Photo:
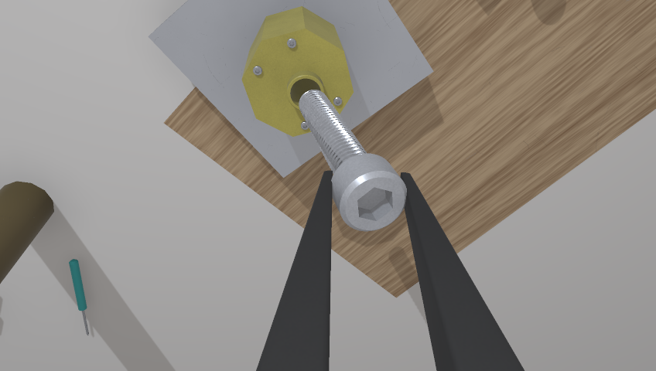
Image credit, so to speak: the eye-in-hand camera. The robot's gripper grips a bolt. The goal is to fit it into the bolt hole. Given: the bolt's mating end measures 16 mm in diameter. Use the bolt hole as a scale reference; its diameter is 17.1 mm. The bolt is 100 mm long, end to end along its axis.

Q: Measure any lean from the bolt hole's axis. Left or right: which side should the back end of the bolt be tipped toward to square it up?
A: Left

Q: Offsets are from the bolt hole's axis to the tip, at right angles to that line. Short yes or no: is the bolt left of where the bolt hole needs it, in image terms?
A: No
